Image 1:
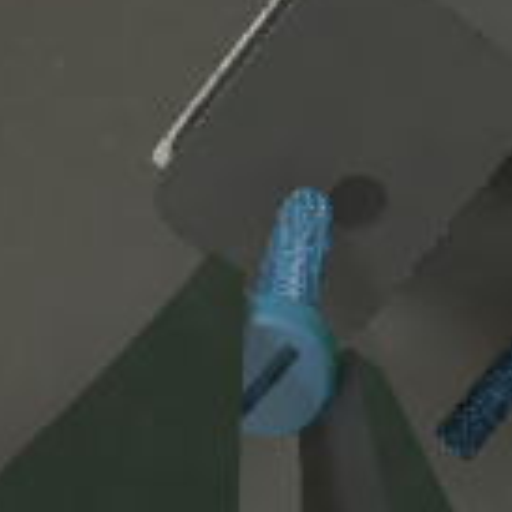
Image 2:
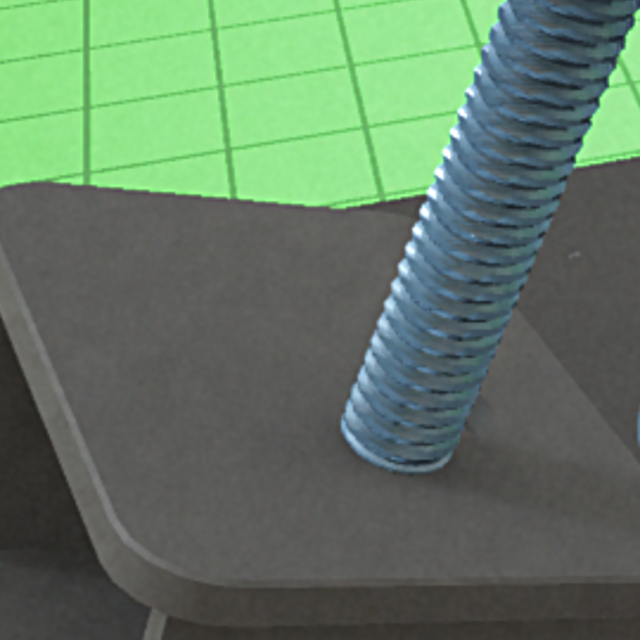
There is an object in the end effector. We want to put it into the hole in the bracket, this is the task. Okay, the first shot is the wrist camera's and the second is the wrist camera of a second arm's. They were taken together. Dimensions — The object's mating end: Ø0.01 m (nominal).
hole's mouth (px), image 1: [358, 202]
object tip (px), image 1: [306, 212]
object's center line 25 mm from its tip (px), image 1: [293, 266]
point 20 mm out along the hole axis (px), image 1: [367, 230]
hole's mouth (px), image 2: [434, 403]
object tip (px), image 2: [396, 437]
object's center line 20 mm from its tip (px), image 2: [472, 248]
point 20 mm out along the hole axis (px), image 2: [499, 201]
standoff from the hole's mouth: 0.9 mm
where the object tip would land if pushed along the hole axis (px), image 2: [393, 447]
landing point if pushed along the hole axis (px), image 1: [306, 211]

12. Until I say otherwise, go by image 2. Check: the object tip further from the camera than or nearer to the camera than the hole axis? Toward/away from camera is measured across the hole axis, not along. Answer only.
nearer

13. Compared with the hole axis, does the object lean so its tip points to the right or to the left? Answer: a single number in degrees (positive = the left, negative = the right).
+4

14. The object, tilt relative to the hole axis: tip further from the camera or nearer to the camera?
further

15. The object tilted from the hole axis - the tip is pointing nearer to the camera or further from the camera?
further

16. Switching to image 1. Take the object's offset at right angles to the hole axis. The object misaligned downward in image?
Yes

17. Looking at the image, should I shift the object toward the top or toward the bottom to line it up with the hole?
Shift it toward the top of the image.
